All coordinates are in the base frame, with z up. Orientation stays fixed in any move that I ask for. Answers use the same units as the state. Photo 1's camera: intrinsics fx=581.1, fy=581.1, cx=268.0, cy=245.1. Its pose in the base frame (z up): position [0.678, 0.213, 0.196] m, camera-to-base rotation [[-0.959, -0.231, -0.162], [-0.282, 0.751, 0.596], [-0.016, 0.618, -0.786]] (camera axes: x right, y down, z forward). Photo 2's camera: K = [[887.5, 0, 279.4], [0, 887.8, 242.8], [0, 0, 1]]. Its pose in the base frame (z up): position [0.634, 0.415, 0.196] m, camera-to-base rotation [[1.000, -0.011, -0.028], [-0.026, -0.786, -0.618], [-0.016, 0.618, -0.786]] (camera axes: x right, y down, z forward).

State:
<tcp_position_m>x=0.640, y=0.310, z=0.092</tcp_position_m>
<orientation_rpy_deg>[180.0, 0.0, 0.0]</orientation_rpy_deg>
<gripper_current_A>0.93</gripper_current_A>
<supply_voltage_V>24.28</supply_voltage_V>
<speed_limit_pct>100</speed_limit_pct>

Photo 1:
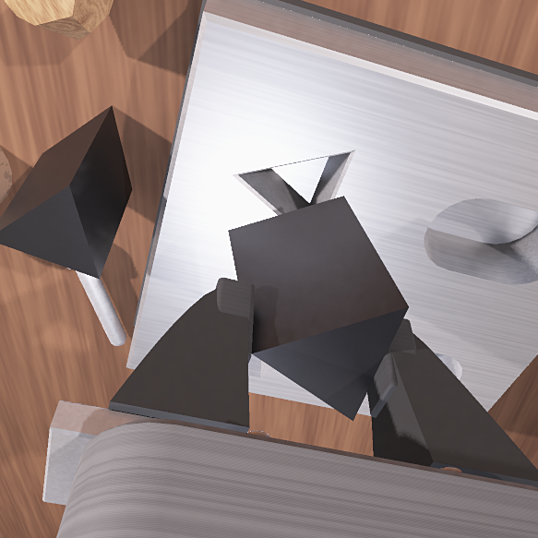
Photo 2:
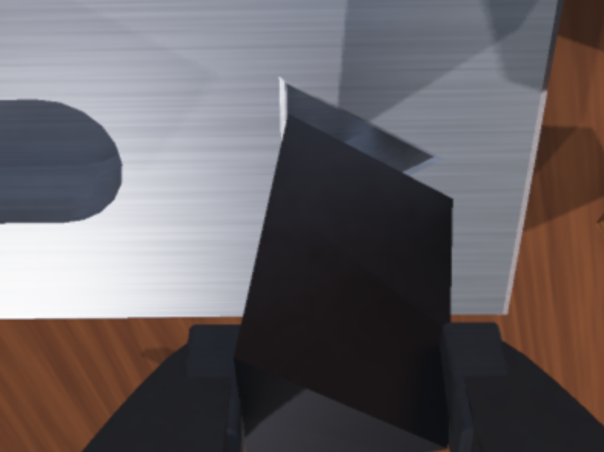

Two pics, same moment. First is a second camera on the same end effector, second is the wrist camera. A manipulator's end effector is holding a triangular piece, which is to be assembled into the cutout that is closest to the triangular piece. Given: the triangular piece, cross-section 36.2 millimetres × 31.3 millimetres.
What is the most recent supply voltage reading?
24.28 V
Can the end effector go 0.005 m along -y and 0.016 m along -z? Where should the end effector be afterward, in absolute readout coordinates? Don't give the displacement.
x=0.640, y=0.305, z=0.076
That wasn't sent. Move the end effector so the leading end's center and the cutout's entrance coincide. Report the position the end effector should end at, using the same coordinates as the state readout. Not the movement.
x=0.639, y=0.304, z=0.073
